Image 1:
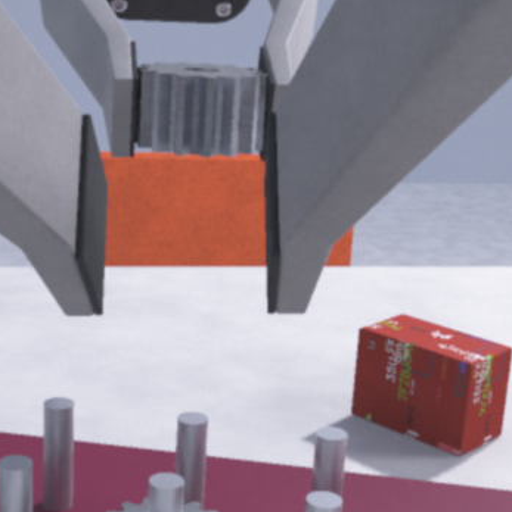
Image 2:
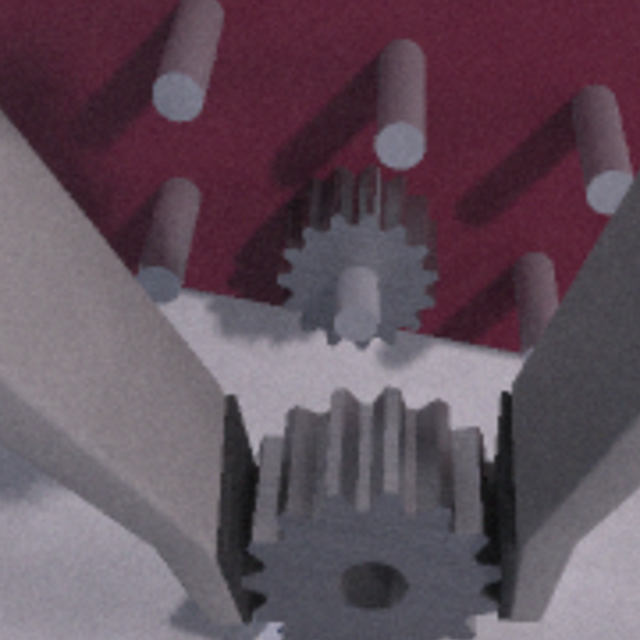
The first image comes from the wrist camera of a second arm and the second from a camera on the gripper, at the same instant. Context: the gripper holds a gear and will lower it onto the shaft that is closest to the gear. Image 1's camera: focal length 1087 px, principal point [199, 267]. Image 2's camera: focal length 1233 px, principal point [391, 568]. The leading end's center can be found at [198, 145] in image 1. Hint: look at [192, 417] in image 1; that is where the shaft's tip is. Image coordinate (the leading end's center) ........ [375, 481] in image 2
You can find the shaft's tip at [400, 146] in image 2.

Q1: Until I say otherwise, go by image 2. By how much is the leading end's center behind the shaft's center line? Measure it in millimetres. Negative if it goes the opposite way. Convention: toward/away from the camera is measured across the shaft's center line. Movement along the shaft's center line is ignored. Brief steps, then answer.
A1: Image 2: leading end at [375, 481], shaft at [400, 146]
Image 1: leading end at [198, 145], shaft at [192, 417]
Let g be the gap along the axis, d the offset away from image 2's camera, and s the offset to the right in image 2
s ≈ -2.3 mm
In image 2 it looks 40.0 mm out along the axis: 0.48 g + 0.88 d + 0.01 s = 40.0
In image 1 it looks 64.5 mm out along the axis: 0.91 g - 0.41 d + 0.02 s = 64.5
Solving: g = 73.4 mm, d = 5.5 mm
Answer: 5.5

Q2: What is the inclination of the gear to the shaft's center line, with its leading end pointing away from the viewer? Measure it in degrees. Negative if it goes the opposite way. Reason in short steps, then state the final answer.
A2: If it were straight, the gear would be seen about 43° from end-on
It's seen about 44° from end-on
Its back end leans 44 - 43 = 1° away from the viewer, so its leading end points toward the viewer
Answer: -1

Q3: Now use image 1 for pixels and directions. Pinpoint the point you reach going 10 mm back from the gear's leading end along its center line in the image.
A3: [200, 103]

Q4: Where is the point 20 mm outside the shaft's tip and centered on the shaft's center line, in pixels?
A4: [196, 346]

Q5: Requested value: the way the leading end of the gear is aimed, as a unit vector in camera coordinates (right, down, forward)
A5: [-0.05, 0.96, 0.28]

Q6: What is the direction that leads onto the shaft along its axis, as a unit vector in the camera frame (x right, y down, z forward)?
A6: [-0.05, 0.96, 0.28]

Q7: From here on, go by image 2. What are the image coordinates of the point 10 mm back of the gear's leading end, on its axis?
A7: [373, 538]

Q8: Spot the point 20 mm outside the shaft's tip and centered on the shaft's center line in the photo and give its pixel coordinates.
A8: [399, 212]

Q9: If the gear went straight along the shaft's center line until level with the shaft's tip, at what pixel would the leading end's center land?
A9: [385, 177]

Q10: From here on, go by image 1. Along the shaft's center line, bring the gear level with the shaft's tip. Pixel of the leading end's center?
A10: [184, 426]
